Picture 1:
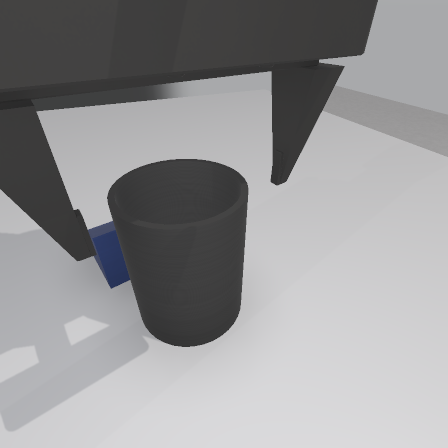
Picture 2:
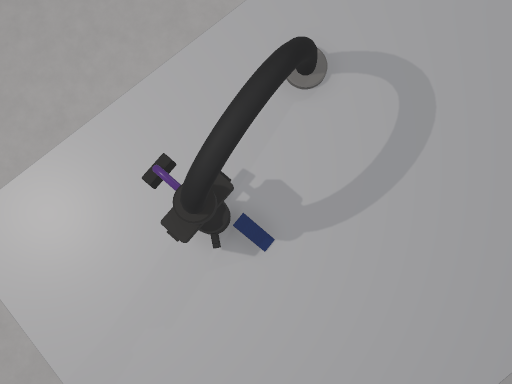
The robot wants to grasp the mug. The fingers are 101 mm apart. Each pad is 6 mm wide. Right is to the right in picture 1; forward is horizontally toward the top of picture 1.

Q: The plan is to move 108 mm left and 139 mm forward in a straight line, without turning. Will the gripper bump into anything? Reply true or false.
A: false
